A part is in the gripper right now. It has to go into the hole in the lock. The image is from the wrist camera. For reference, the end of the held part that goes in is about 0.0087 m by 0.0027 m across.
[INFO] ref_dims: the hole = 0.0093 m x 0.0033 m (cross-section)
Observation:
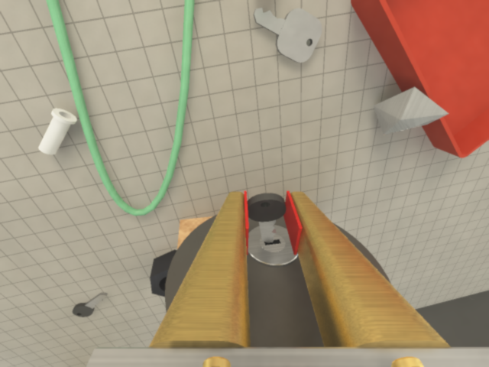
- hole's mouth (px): [272, 242]
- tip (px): [270, 240]
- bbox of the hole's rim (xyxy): [263, 239, 281, 245]
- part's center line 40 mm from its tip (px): [264, 199]
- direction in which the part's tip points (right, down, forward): [0.17, 0.65, 0.74]
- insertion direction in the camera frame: [0.00, 0.87, 0.50]
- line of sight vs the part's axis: 26 degrees
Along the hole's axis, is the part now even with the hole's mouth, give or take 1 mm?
yes
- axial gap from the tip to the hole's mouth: 1 mm
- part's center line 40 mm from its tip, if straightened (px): [275, 180]
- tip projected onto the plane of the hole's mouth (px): [269, 241]
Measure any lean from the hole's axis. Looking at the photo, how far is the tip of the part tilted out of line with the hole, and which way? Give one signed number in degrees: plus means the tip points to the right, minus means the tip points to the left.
6°
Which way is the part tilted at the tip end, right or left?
Right
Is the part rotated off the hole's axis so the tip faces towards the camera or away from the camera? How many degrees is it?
away, 20 degrees
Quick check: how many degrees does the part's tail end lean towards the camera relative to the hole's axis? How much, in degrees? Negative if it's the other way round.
20
